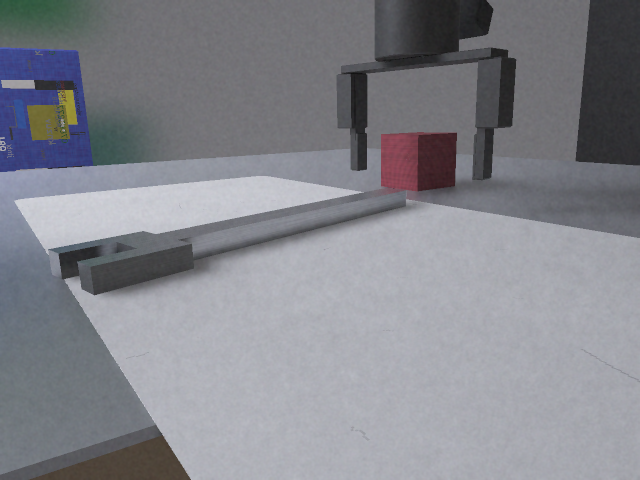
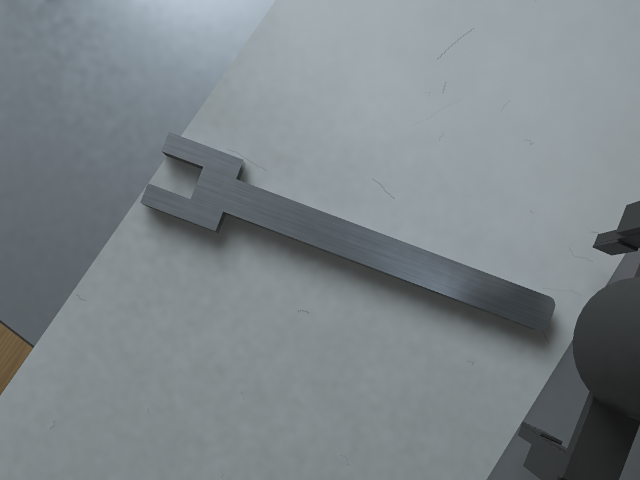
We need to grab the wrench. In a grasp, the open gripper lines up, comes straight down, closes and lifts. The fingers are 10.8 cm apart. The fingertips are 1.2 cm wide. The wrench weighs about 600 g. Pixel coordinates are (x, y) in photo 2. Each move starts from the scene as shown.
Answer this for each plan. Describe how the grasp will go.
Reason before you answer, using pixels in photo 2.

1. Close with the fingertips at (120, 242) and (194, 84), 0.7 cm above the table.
Way in: clear.
The fingers overlap it by 0.5 cm from their tips.
Width at the pads: 4.6 cm
Once gripped, the pads press on it head-on.
Weight: about 600 g
Center of mass: (332, 235), 11.4 cm horizontally from the middle of where it's gripped
That's more twist than the pads can resist.
Answer: It swings in the fingers, since they grip too far from its center of mass.

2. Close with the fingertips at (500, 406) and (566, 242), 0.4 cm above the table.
Way in: clear.
The fingers overlap it by 0.9 cm from their tips.
Width at the pads: 2.0 cm
Once gripped, the pads press on it head-on.
Weight: about 600 g
Center of mass: (332, 235), 13.4 cm horizontally from the middle of where it's gripped
That's more twist than the pads can resist.
Answer: It swings in the fingers, since they grip too far from its center of mass.

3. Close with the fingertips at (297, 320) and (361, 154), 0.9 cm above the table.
Way in: clear.
The fingers overlap it by 0.4 cm from their tips.
Width at the pads: 2.0 cm
Once gripped, the pads press on it head-on.
Weight: about 600 g
Center of mass: (332, 235), 0.1 cm horizontally from the middle of where it's gripped
The pads can hold that.
Answer: It's held firmly, and lifts cleanly.

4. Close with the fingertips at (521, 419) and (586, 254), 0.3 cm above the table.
Way in: clear.
Between the pads: nothing. They close 0.3 cm to the side of it.
Answer: The fingers miss it, and close on air.

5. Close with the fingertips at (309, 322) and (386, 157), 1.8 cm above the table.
Way in: clear.
Between the pads: nothing. They close 0.6 cm short of it.
Answer: The fingers miss it, and close on air.

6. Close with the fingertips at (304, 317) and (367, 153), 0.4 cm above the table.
Way in: clear.
The fingers overlap it by 0.8 cm from their tips.
Width at the pads: 2.0 cm
Once gripped, the pads press on it head-on.
Weight: about 600 g
Center of mass: (332, 235), 0.3 cm horizontally from the middle of where it's gripped
The pads can hold that.
Answer: It's held firmly, and lifts cleanly.
